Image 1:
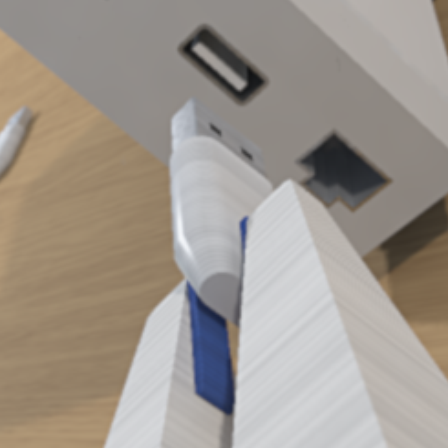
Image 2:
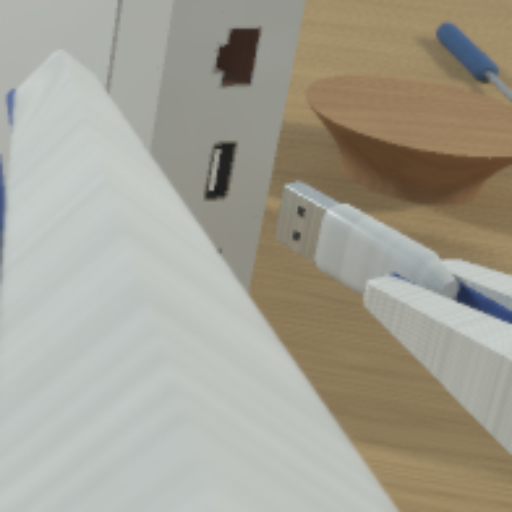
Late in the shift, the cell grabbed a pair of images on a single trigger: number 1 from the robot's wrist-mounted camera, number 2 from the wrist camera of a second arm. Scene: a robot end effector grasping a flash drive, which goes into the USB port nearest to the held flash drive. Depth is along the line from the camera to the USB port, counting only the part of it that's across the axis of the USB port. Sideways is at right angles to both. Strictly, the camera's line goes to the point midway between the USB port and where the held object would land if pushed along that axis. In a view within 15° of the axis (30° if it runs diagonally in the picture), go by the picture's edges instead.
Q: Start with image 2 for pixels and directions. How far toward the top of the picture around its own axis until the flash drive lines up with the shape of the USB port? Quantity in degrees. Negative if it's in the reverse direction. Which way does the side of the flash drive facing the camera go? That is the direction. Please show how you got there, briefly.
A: Across its tip, its midline runs from (281, 236) to (291, 182)
Matched to the USB port, that would run from (280, 236) to (292, 182)
So it's rolled about 2° toward the bottom of the picture
Answer: 2
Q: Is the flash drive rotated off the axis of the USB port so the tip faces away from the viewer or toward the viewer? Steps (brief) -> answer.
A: If it were straight, the flash drive would be seen about 46° from end-on
It's seen about 52° from end-on
Its rear end leans 52 - 46 = 6° away from the viewer, so its tip points toward the viewer
Answer: Toward
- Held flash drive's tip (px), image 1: (216, 134)
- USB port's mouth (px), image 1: (223, 65)
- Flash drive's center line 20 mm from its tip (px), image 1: (226, 210)
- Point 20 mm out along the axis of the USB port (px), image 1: (219, 134)
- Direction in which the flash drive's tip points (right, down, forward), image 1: [0.00, -0.53, 0.85]
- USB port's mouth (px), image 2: (220, 171)
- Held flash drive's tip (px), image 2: (286, 209)
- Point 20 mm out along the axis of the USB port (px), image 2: (278, 210)
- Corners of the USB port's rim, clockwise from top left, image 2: (215, 144), (235, 143), (225, 196), (205, 198)
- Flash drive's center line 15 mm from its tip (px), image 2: (343, 242)
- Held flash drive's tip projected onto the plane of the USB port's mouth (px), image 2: (223, 166)
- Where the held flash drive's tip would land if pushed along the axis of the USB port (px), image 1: (221, 59)
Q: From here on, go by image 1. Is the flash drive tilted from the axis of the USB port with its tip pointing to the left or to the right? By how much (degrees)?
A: 5° left
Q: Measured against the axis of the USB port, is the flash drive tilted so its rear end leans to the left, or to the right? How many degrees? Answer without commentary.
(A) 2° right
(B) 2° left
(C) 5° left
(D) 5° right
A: D
